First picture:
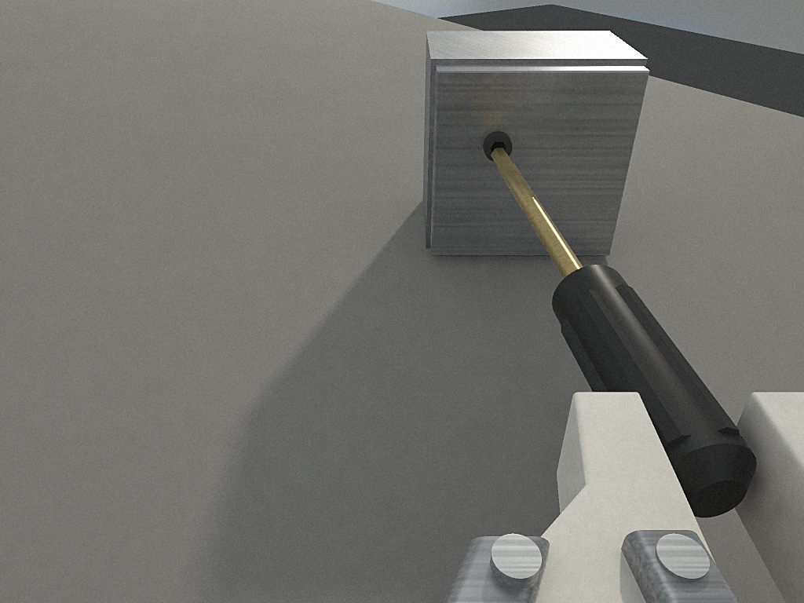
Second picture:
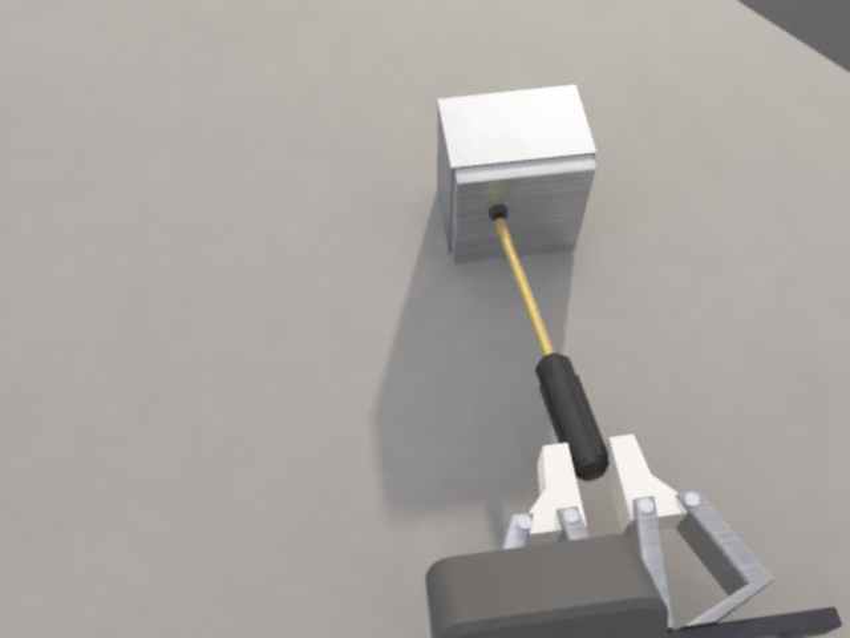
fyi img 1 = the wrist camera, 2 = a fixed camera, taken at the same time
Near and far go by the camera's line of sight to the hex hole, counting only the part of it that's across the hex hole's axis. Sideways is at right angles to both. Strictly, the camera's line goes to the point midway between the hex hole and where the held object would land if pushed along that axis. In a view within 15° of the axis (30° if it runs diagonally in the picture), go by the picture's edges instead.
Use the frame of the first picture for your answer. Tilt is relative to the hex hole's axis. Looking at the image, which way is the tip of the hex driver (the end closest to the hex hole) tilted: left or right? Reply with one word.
left
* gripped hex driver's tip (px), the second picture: (499, 220)
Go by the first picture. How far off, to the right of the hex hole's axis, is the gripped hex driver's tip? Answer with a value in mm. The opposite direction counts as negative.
-0.5
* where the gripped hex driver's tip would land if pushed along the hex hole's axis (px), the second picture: (498, 217)
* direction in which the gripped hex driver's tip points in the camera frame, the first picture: [-0.12, -0.58, 0.81]
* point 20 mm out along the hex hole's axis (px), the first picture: (509, 178)
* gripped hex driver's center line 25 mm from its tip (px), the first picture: (524, 195)
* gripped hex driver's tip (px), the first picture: (498, 154)
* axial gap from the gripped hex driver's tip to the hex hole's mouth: 1.8 mm
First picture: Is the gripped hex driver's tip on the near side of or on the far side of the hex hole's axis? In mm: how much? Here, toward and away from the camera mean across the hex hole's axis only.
0.7 mm to the far side
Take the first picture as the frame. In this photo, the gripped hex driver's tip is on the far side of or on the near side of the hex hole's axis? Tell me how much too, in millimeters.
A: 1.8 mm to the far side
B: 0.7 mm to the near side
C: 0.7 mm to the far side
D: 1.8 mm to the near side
C
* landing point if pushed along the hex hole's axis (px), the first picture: (497, 151)
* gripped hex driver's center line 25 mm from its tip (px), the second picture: (518, 271)
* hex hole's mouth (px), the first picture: (498, 148)
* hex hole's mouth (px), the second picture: (498, 215)
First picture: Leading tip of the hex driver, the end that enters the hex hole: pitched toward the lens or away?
Toward the lens
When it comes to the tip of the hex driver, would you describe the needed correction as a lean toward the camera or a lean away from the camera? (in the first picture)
Away
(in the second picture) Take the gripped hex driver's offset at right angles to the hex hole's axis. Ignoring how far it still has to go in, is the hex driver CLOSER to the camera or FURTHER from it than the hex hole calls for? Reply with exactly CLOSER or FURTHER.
FURTHER
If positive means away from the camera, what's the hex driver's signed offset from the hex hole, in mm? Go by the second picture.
+0.8 mm
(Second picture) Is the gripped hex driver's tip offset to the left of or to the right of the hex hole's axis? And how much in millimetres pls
0.4 mm left
